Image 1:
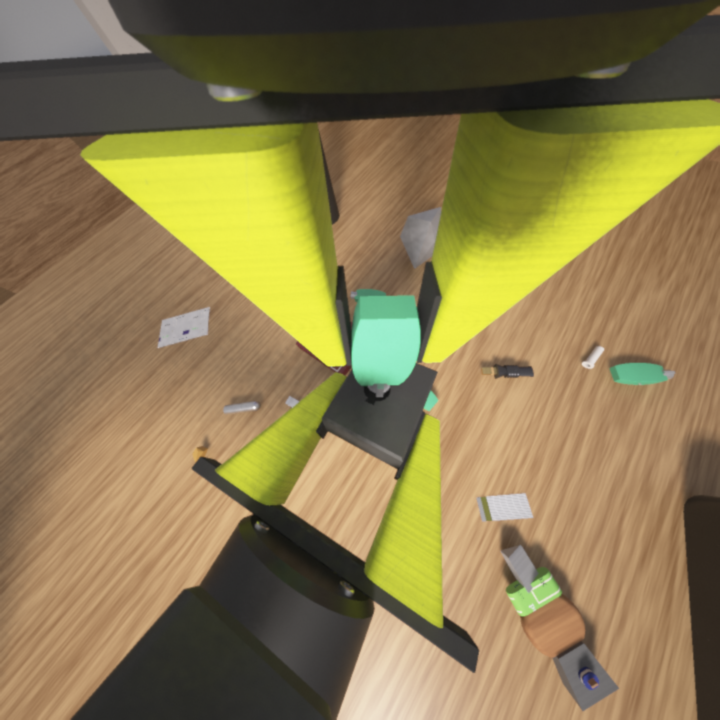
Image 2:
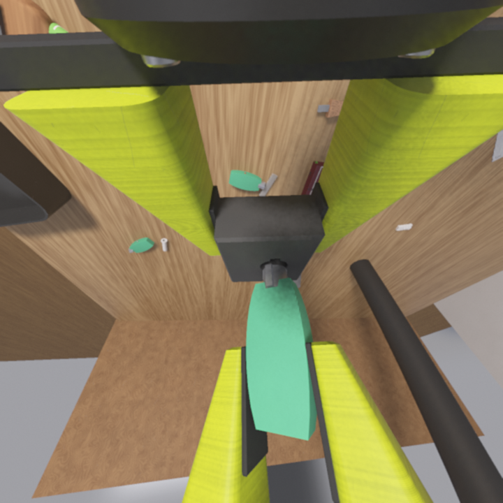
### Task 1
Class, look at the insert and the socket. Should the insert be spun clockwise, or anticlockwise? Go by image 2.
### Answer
clockwise
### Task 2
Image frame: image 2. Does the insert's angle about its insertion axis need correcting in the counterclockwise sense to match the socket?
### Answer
No.
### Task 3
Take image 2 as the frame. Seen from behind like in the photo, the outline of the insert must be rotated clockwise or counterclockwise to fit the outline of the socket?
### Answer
clockwise
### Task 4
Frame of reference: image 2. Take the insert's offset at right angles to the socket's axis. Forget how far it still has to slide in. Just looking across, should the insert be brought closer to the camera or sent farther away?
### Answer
closer
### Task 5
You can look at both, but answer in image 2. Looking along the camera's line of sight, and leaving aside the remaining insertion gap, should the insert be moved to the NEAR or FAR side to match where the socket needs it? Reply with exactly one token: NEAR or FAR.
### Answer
NEAR
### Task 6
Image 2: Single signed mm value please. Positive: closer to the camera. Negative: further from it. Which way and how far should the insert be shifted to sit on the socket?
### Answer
2.7
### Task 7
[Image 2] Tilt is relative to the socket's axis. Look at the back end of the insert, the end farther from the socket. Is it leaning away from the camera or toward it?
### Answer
Toward it
